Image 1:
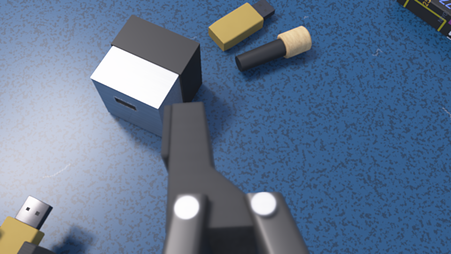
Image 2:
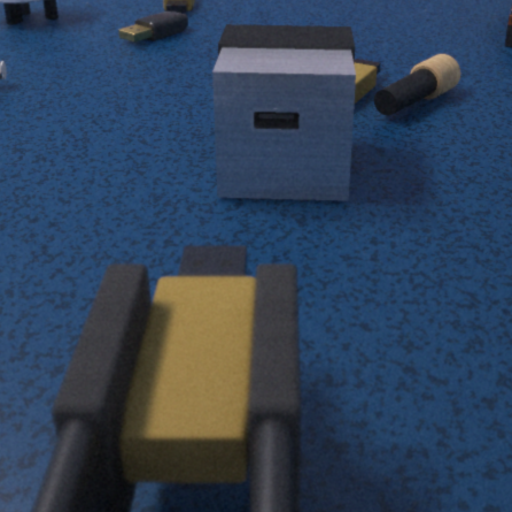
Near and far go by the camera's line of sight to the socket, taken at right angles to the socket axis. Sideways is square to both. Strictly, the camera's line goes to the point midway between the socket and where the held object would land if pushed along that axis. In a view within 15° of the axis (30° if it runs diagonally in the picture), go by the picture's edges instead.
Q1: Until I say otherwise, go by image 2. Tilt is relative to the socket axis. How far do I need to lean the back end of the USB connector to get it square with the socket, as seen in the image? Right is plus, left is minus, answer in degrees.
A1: -2°

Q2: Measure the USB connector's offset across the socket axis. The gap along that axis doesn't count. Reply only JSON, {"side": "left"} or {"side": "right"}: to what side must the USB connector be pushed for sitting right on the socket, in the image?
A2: {"side": "right"}

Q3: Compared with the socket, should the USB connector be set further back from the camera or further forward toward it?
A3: Further forward
